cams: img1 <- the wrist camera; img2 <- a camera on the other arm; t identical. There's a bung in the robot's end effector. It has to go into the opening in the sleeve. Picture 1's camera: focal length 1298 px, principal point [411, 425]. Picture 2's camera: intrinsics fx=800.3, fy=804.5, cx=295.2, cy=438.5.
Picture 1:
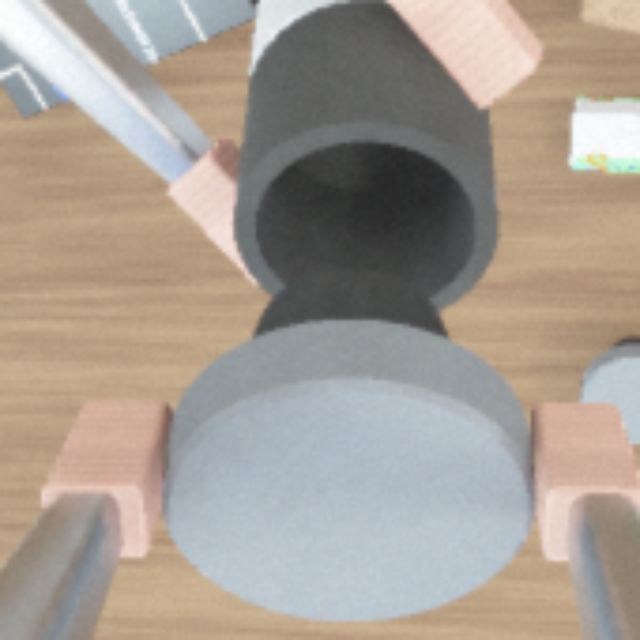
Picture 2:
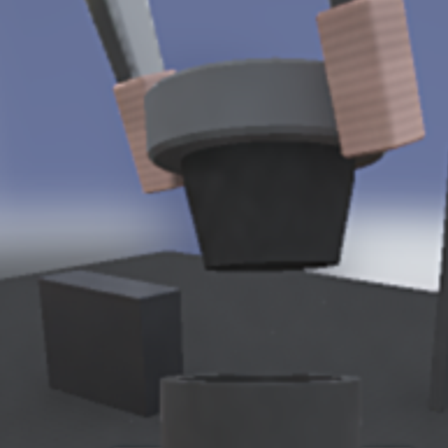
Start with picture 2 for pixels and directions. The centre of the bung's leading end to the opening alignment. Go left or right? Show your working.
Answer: Leading end at [272, 267], opening at [261, 378]
Gap along the axis ≈ 20.8 mm
Pushed straight in, it lands at [272, 378]
Its miss has a component of 11.8 px right
Scale that way ≈ 5.23 px/mm
Offset = 11.8 / 5.23 = 2.3 mm
Answer: left
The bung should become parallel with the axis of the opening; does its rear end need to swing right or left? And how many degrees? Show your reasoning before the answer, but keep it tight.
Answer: Leading end at [272, 267]
30 mm back along its center line: [266, 98]
If it were straight, that would be at [271, 99]
The difference has a component of 5.7 px left
At about 5.47 px/mm, that's 5.7 / 5.47 = 1.0 mm
Its rear end leans asin(1.0 / 30) = 2° that way, so its leading end points right
Answer: right, 2 deg
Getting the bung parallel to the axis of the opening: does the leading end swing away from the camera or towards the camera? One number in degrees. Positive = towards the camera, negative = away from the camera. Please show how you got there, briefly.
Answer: Leading end at [272, 267]
30 mm back along its center line: [266, 98]
If it were straight, that would be at [271, 99]
The difference has a component of 0.6 px towards the camera
At about 1.61 px/mm, that's 0.6 / 1.61 = 0.4 mm
Its rear end leans asin(0.4 / 30) = 1° that way, so its leading end points away from the camera
Answer: 1
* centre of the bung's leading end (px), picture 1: [351, 341]
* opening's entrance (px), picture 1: [366, 232]
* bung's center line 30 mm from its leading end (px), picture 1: [350, 514]
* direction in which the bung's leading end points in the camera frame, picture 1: [-0.03, -0.73, 0.69]
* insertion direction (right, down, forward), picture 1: [-0.01, -0.75, 0.66]
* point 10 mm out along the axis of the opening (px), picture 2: [260, 325]
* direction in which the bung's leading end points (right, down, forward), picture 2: [0.03, 0.99, 0.14]
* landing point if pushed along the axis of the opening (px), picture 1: [353, 240]
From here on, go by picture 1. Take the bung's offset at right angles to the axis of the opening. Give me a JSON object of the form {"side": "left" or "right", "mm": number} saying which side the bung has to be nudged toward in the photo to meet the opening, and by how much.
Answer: {"side": "right", "mm": 1.8}
